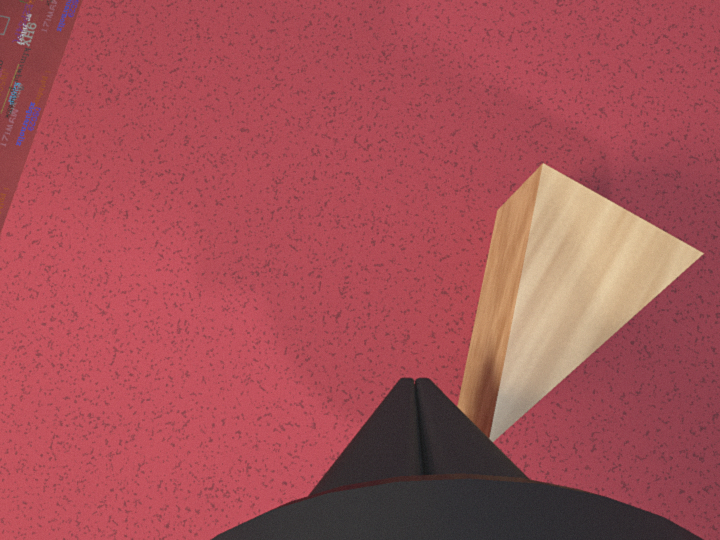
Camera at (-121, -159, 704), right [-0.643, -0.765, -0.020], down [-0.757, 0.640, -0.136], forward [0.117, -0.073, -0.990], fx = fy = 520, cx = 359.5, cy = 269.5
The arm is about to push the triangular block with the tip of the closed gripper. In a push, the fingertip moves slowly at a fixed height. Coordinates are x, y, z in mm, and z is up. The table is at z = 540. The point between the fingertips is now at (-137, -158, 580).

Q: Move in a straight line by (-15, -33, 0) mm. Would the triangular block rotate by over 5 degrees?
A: Yes
